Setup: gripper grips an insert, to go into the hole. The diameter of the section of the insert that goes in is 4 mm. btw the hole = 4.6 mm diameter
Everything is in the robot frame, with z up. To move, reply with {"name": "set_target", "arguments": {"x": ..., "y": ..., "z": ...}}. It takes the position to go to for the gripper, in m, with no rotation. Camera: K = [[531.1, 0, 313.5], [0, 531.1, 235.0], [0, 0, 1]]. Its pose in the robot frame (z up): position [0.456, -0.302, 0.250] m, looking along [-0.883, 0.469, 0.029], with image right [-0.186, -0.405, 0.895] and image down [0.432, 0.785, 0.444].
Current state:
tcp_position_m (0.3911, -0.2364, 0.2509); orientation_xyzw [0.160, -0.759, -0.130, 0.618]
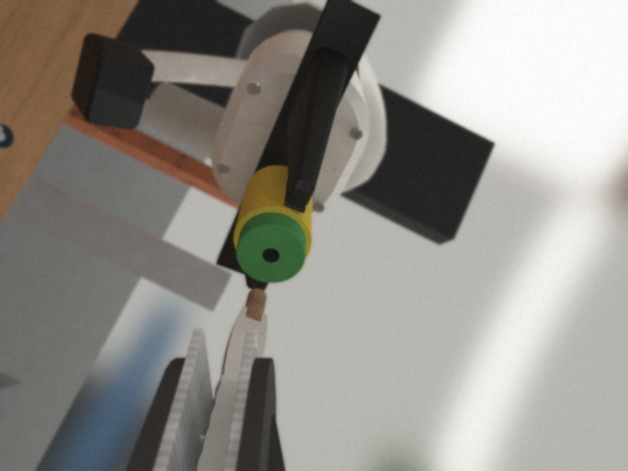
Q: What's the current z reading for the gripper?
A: 0.2509
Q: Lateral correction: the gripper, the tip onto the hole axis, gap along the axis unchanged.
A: {"name": "set_target", "arguments": {"x": 0.3904, "y": -0.2299, "z": 0.2544}}
